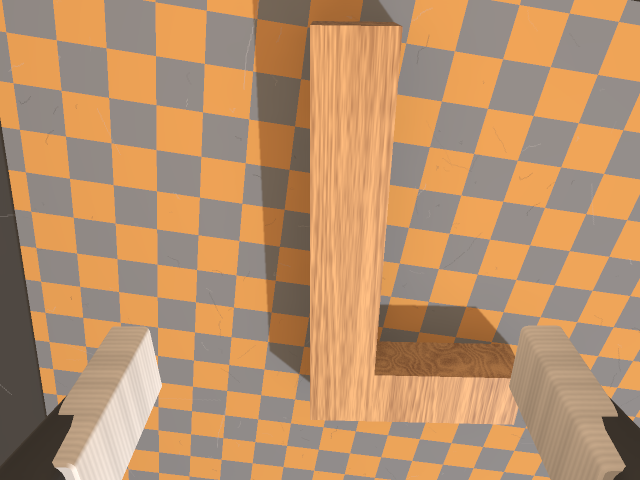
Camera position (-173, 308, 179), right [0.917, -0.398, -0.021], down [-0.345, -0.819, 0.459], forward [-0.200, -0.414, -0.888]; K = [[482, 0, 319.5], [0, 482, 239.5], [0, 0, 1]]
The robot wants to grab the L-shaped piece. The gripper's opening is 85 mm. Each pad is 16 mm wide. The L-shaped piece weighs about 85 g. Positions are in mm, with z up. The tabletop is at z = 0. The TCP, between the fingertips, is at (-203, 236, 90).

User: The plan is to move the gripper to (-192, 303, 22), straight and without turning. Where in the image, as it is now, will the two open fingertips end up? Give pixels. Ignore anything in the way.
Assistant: (140, 40) and (421, 35)

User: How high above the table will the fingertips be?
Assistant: 22 mm

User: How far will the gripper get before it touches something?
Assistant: All the way

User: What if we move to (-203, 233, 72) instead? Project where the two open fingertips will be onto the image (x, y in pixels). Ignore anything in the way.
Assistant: (185, 322) and (494, 321)

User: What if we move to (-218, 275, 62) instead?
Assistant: (63, 199) and (384, 196)

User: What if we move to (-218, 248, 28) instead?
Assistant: (158, 227) and (402, 225)

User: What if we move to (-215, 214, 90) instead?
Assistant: (163, 431) and (488, 432)

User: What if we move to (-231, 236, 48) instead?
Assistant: (124, 297) and (383, 296)

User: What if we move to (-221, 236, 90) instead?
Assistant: (94, 379) and (439, 379)
